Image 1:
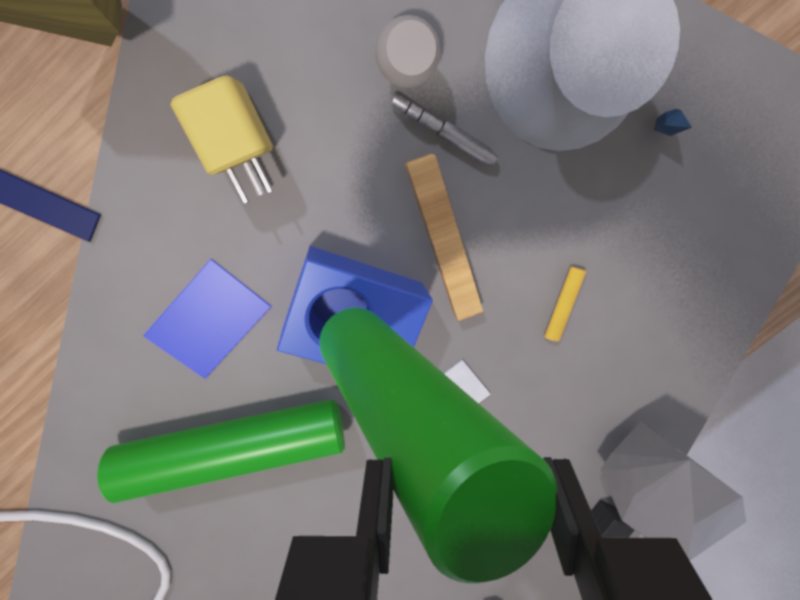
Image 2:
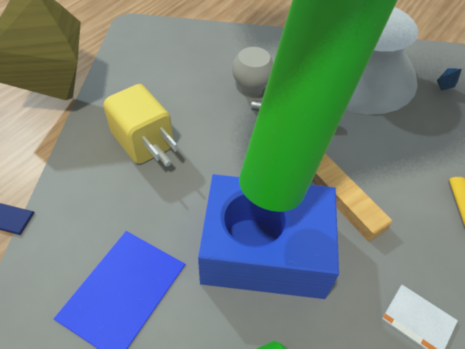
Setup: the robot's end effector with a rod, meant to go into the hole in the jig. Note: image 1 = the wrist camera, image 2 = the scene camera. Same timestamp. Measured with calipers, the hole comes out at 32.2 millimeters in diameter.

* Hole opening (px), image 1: [340, 319]
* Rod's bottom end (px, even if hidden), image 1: [352, 339]
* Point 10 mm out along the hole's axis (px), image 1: [340, 327]
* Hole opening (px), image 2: [255, 216]
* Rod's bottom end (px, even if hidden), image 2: [270, 188]
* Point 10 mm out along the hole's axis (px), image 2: [256, 206]
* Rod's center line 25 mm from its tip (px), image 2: [285, 149]
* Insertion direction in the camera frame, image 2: [-0.03, 0.60, 0.80]
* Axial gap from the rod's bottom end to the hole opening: 25 mm
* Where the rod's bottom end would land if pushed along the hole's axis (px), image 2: [265, 215]
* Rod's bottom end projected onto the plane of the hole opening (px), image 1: [351, 320]
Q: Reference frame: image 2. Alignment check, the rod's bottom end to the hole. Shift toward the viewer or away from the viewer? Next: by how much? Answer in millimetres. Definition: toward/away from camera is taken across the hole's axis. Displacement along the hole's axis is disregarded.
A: Toward, 2 mm
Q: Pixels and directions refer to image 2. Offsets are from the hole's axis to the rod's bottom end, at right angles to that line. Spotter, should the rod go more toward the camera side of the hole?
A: Yes
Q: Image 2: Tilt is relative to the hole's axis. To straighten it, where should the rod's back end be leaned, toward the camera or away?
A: It should be leaned toward the camera.
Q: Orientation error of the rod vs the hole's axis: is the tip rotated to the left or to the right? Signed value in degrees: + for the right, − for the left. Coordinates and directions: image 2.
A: -8
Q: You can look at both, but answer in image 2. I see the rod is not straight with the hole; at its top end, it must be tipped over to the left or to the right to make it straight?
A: It must be tipped to the left.
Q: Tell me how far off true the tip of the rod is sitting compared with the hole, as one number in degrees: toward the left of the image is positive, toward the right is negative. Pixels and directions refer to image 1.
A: 11°
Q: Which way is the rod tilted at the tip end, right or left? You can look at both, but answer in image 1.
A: Left
